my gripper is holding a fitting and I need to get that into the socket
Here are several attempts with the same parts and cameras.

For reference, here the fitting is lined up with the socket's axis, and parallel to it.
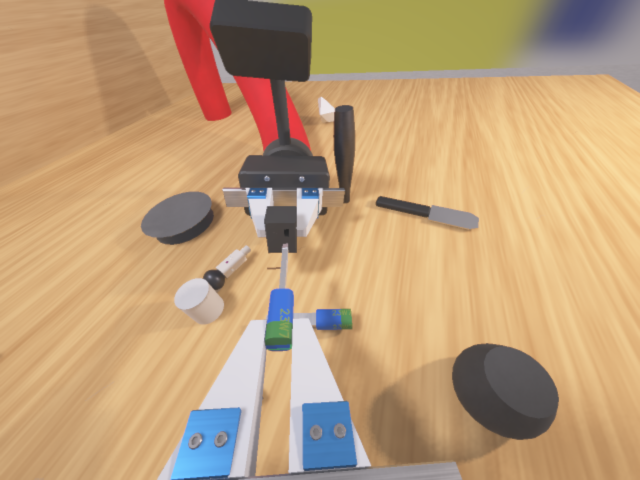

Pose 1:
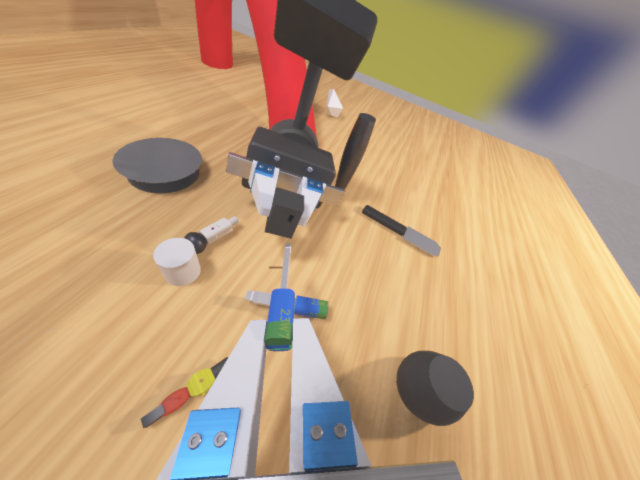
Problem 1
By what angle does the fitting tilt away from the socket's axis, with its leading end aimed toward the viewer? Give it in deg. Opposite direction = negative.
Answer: -3

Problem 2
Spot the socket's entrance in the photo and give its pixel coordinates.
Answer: (290, 218)

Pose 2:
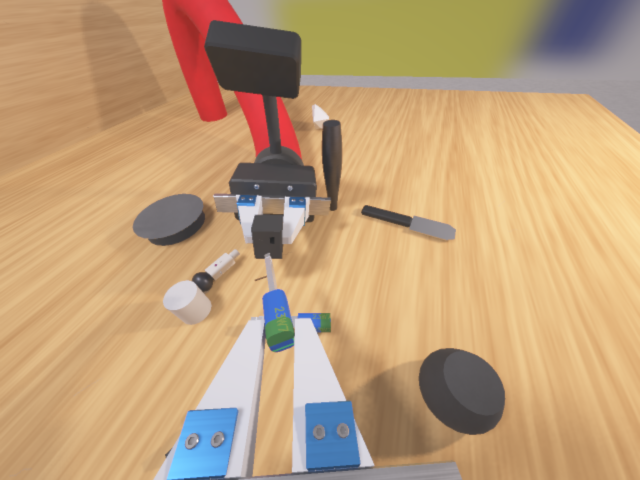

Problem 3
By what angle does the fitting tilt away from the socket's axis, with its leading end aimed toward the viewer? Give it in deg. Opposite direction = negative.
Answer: -11

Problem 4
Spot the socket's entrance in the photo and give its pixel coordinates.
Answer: (272, 240)

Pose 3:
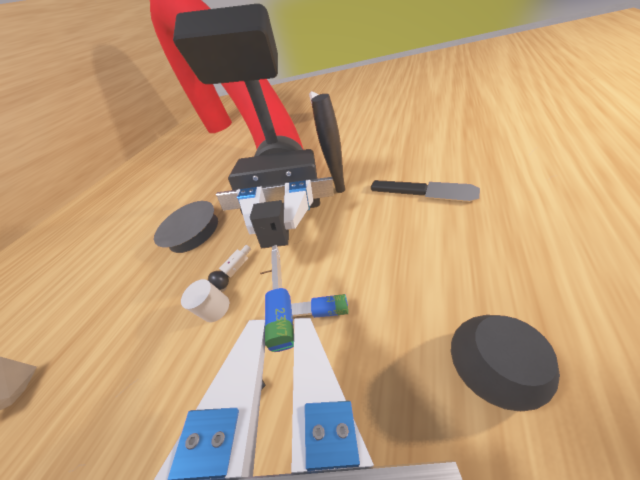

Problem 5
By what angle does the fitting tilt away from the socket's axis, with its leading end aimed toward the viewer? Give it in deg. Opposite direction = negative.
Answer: -2

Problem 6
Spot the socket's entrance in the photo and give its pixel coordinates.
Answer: (273, 226)
